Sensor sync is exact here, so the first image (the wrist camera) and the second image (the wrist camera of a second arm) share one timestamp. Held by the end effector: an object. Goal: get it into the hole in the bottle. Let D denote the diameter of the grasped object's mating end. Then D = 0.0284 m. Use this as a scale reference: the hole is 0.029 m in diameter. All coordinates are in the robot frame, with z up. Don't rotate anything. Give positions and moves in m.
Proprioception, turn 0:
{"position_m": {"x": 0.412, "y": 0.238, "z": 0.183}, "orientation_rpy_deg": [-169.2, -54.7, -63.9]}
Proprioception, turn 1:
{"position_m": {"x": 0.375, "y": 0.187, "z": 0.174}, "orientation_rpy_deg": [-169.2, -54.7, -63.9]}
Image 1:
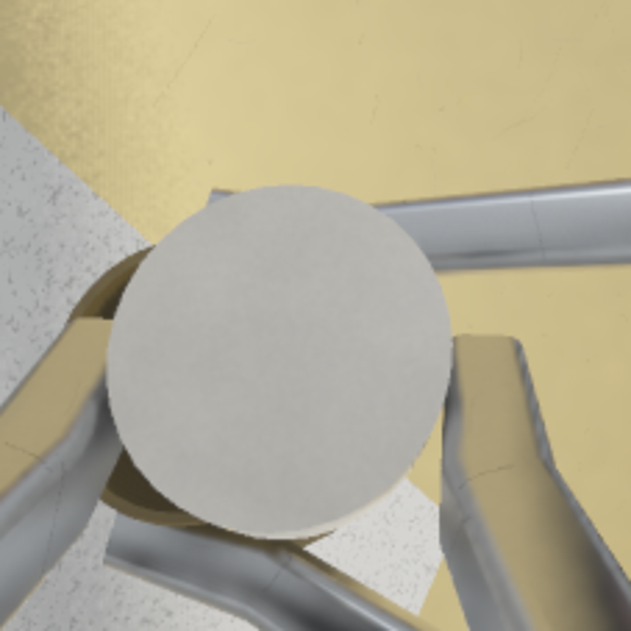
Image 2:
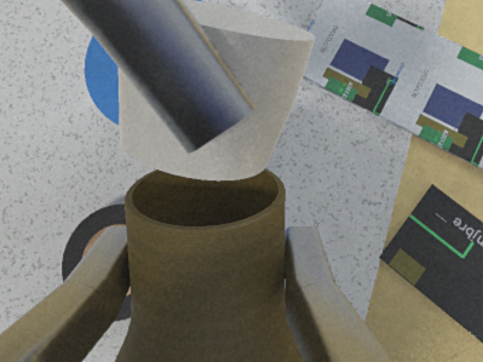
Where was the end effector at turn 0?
{"x": 0.412, "y": 0.238, "z": 0.183}
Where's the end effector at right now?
{"x": 0.375, "y": 0.187, "z": 0.174}
